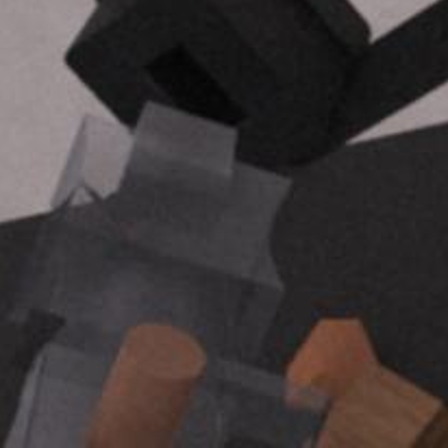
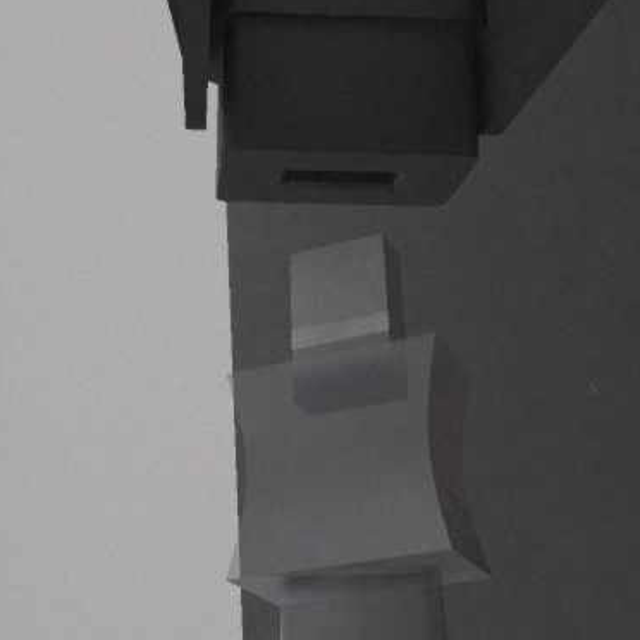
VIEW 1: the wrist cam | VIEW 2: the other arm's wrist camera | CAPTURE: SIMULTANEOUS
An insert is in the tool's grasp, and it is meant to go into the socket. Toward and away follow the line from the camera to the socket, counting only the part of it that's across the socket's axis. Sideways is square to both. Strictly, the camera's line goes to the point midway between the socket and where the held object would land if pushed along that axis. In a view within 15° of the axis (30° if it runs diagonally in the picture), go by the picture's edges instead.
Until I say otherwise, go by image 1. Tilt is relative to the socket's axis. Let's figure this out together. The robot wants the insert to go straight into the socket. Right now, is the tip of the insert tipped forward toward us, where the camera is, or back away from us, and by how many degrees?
Back away from us, 12 degrees.
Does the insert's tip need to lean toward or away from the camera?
It needs to lean toward the camera.
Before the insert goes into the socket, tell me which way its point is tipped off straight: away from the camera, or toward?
Away
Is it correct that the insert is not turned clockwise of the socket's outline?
Yes
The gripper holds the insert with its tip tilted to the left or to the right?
The tip is tilted to the left.
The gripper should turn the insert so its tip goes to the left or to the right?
So the tip goes to the right.
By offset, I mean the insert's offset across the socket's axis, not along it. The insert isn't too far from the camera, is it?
No, it isn't.
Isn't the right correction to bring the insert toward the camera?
No
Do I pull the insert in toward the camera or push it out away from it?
Push it out away from the camera, 1.6 mm.
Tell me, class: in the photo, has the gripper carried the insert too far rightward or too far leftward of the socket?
It has carried it too far rightward.
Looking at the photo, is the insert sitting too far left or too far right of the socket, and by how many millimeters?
Too far right, 0.9 mm
